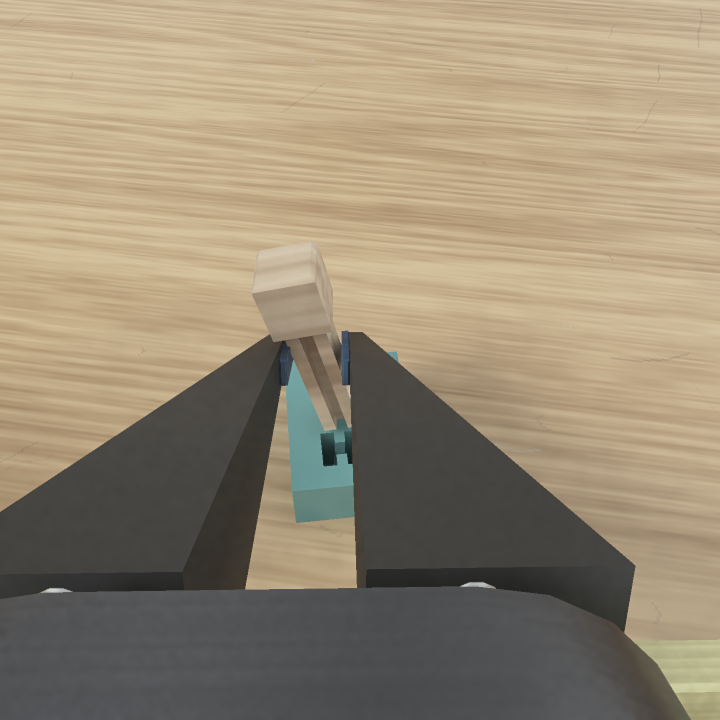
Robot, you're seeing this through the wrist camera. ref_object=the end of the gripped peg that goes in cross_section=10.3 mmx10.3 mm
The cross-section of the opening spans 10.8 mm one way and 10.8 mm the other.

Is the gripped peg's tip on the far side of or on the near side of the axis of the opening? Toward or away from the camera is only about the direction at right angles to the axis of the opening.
Far side

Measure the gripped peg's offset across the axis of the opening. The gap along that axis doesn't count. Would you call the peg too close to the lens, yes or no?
No

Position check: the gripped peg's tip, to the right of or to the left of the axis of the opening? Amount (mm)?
0 mm

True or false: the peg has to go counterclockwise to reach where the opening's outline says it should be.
True.

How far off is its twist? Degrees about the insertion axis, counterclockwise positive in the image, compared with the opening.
-6

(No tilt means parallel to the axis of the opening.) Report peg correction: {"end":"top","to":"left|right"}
{"end":"top","to":"right"}

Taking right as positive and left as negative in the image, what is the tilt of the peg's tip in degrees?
13°

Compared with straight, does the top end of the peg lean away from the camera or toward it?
away

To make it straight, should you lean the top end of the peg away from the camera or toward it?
toward

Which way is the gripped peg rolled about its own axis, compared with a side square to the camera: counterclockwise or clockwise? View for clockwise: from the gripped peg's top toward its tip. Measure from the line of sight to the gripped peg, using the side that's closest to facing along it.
Clockwise

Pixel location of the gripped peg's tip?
(342, 413)

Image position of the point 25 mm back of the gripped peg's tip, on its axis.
(320, 357)

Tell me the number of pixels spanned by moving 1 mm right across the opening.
3.5

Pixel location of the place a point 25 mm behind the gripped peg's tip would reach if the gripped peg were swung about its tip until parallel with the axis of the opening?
(342, 358)

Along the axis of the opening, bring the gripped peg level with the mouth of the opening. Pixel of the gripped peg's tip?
(342, 420)
